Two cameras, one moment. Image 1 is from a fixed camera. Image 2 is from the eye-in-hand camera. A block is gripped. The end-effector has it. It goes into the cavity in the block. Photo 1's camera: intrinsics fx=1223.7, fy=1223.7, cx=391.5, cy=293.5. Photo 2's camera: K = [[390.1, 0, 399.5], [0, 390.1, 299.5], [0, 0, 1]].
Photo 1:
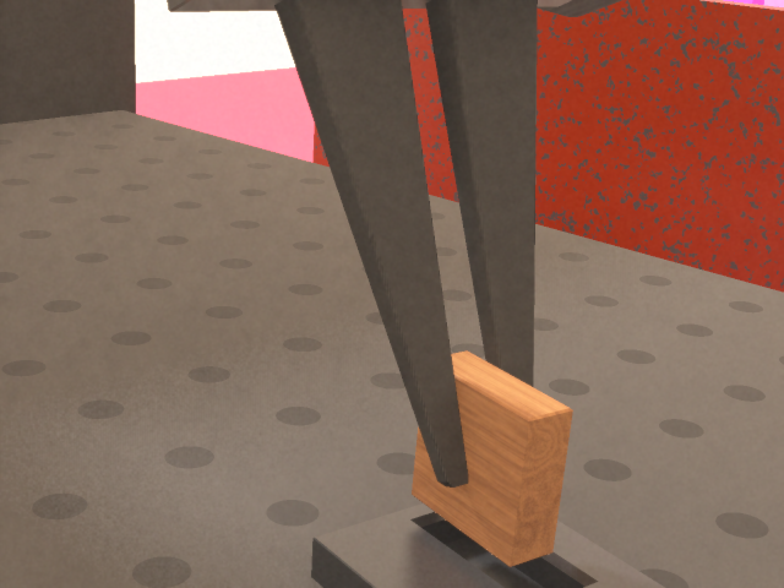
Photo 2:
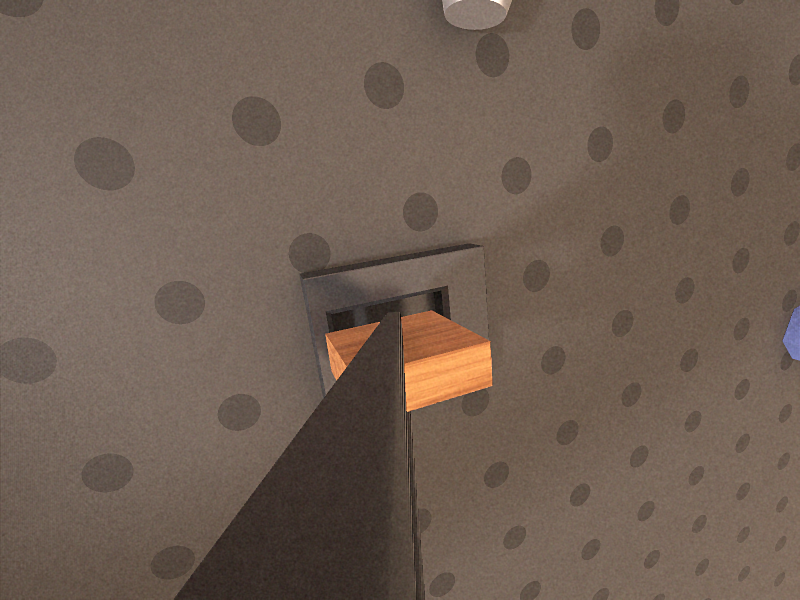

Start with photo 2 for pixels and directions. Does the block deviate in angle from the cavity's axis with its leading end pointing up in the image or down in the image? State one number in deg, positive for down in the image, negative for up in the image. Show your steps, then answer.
Leading end at (382, 339)
30 mm back along its center line: (415, 369)
If it were straight, that would be at (414, 372)
The difference has a component of 1.9 px up in the image
At about 3.21 px/mm, that's 1.9 / 3.21 = 0.6 mm
Its tail end leans asin(0.6 / 30) = 1° that way, so its leading end points down in the image
Final answer: 1
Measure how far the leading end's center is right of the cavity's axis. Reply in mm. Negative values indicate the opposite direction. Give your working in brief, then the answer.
Leading end at (382, 339), cavity at (393, 325)
Gap along the axis ≈ 4.9 mm
Pushed straight in, it lands at (378, 335)
Its miss has a component of 14.7 px left
Scale that way ≈ 2.57 px/mm
Offset = 14.7 / 2.57 = 5.7 mm
Final answer: -5.7
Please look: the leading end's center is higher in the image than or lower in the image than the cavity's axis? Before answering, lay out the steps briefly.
Leading end at (382, 339), cavity at (393, 325)
Gap along the axis ≈ 4.9 mm
Pushed straight in, it lands at (378, 335)
Its miss has a component of 8.1 px down in the image
Scale that way ≈ 2.56 px/mm
Offset = 8.1 / 2.56 = 3.2 mm
Final answer: Lower
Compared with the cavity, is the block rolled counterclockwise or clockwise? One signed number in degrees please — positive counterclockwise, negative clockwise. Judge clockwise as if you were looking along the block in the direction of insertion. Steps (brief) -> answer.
Across its leading end, its midline runs from (329, 351) to (431, 327)
Matched to the cavity, that would run from (329, 352) to (431, 327)
So it's rolled about 1° clockwise
Final answer: -1
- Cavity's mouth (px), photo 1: (500, 549)
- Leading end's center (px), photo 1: (479, 524)
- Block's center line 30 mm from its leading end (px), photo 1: (492, 417)
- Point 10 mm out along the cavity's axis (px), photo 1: (504, 514)
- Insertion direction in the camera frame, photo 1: [-0.06, 0.94, 0.32]
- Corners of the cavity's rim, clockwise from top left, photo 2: (332, 315), (443, 291), (447, 334), (340, 361)
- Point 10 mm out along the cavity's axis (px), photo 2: (402, 333)
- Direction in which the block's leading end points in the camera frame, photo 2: [-0.36, -0.20, 0.91]
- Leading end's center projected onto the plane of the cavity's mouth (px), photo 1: (477, 541)
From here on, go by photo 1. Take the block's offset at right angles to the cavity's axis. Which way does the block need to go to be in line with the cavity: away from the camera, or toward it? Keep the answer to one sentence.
It needs to go toward the camera.
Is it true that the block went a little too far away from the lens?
Yes
